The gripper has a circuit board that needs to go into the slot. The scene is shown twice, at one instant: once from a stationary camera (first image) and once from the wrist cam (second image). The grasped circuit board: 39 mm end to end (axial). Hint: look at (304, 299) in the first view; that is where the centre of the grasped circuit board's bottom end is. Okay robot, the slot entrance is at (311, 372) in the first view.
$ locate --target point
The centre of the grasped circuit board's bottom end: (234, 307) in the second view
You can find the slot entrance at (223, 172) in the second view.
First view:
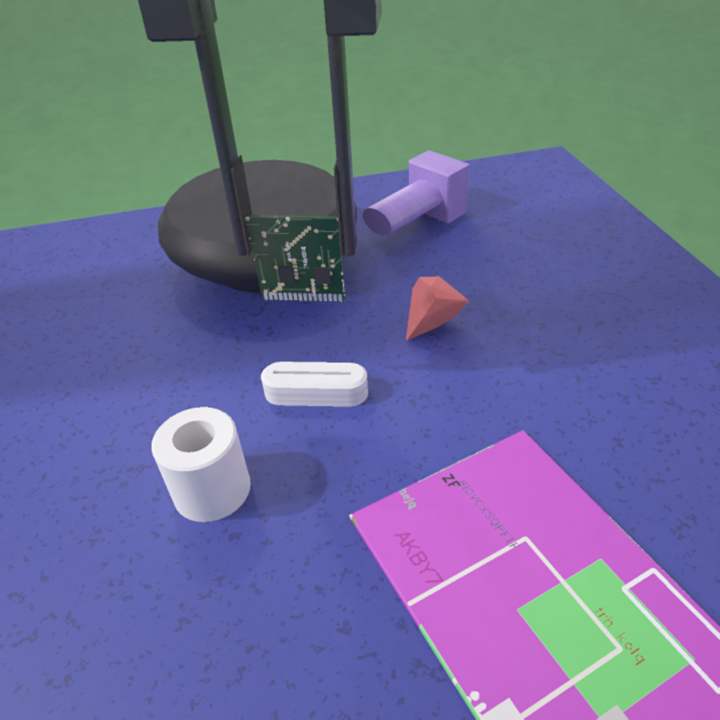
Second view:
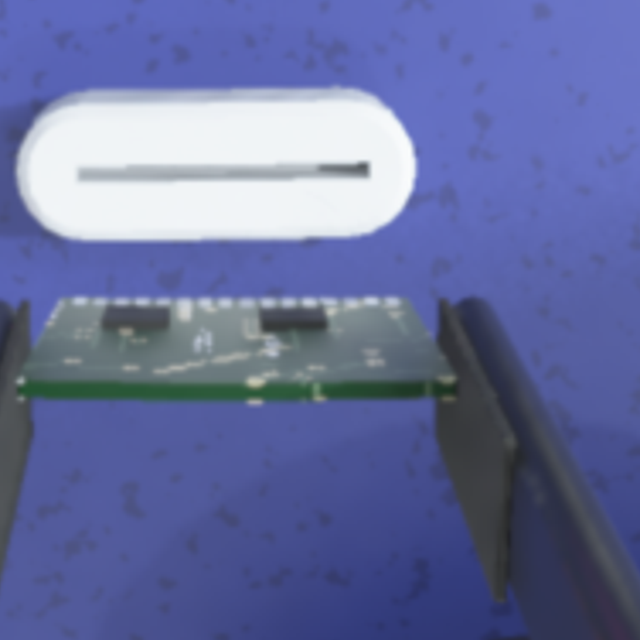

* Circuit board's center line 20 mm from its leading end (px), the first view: (298, 260)
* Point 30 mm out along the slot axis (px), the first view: (304, 318)
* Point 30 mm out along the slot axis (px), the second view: (227, 229)
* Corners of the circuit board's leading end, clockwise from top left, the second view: (61, 297), (407, 297), (407, 313), (61, 313)
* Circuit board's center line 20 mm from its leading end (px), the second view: (235, 345)
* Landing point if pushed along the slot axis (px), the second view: (228, 231)
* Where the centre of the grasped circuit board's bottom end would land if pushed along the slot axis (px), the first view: (312, 362)
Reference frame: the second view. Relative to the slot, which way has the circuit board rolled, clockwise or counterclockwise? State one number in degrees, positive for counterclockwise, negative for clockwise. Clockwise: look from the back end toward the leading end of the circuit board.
-1
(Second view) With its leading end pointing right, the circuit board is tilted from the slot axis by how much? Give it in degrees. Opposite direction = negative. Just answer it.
1
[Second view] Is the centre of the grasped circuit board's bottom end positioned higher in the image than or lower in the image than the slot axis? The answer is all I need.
Lower
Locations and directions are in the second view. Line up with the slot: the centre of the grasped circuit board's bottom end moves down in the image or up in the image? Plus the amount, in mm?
6.9 mm up
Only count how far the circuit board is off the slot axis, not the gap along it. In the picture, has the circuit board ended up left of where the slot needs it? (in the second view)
No
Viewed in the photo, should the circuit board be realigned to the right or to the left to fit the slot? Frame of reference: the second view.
Left
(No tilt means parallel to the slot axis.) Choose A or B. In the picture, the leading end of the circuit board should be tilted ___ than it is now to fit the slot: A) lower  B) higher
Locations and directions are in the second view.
B
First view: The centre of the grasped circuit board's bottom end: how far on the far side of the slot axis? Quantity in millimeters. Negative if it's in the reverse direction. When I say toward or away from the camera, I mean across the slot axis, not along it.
6.9
